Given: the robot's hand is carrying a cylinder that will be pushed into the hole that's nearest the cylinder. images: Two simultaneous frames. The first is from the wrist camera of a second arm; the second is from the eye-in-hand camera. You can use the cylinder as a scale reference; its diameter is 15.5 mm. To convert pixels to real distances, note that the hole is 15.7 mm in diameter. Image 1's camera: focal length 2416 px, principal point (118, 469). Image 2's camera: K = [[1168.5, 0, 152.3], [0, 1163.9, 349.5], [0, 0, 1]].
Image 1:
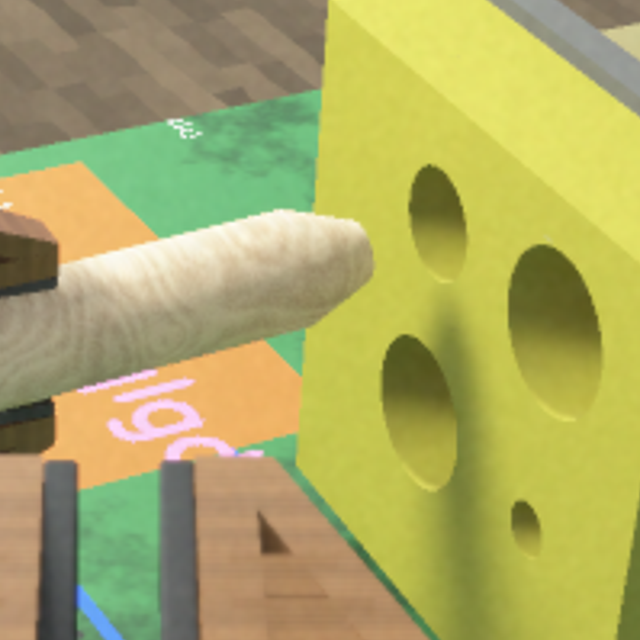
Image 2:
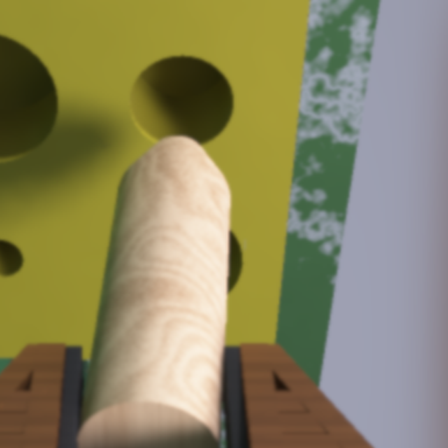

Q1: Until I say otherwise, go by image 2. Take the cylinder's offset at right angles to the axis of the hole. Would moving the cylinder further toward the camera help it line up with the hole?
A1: Yes
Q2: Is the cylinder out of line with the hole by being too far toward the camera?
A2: No
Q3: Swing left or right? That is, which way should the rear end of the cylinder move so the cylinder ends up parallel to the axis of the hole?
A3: right
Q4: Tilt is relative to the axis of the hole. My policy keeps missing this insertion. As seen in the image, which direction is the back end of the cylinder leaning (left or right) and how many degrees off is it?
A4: Left, 3 degrees
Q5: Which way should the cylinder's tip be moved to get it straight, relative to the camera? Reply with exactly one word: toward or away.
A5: away
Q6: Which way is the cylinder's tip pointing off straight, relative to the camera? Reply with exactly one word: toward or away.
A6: toward
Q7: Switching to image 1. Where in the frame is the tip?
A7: (358, 252)
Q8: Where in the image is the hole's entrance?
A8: (437, 224)
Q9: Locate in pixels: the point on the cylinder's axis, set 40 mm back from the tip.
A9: (74, 326)
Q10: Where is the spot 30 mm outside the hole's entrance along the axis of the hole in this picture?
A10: (229, 263)
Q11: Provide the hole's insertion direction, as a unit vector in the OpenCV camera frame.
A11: [0.93, -0.20, 0.32]
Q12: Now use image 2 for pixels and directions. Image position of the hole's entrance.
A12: (181, 103)
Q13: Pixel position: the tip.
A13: (177, 160)
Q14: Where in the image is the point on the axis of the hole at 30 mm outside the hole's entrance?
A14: (180, 214)
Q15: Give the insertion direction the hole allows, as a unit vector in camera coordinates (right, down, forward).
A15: [0.02, -0.65, 0.76]
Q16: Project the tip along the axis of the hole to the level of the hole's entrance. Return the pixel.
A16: (177, 117)
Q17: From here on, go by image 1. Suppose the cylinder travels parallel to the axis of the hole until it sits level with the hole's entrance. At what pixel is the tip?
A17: (445, 235)
